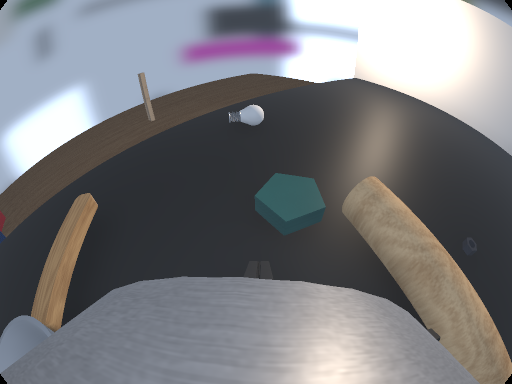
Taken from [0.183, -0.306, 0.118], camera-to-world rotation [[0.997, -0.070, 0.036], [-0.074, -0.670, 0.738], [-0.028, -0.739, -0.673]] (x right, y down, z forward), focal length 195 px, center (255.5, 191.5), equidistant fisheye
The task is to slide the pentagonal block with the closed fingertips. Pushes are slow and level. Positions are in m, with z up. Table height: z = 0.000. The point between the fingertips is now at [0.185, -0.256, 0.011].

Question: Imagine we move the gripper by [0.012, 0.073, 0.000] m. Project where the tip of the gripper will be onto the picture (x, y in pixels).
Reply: [266, 186]

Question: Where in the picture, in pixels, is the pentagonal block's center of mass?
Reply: [290, 201]

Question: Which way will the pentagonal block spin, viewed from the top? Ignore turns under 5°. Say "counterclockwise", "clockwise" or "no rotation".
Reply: clockwise

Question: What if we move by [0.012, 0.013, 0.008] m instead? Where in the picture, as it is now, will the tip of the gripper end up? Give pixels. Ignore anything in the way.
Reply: [276, 241]
